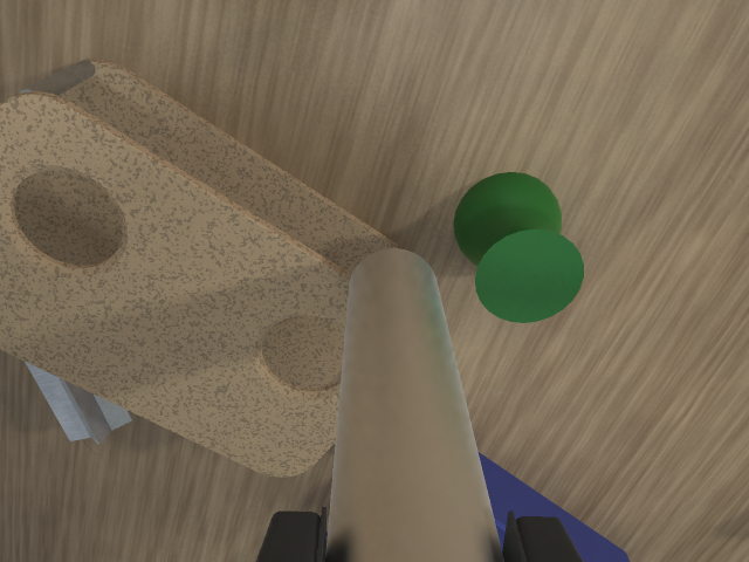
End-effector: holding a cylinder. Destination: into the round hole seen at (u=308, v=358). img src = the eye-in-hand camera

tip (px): (393, 289)
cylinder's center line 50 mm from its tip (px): (400, 388)
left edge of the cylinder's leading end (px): (348, 286)
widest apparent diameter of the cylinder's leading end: 89 px
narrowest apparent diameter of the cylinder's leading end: 80 px
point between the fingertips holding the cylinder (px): (413, 556)
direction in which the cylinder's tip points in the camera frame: [-0.02, -0.38, 0.93]
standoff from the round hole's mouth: 3.6 mm
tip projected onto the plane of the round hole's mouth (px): (392, 283)
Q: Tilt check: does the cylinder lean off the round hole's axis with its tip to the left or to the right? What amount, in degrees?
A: 0 degrees
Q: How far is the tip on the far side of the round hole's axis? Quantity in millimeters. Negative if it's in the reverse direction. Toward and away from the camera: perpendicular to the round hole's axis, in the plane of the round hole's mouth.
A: -29.0
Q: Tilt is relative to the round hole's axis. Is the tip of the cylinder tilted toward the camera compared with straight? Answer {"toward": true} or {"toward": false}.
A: {"toward": false}
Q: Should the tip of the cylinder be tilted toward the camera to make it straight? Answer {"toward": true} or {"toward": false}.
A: {"toward": true}
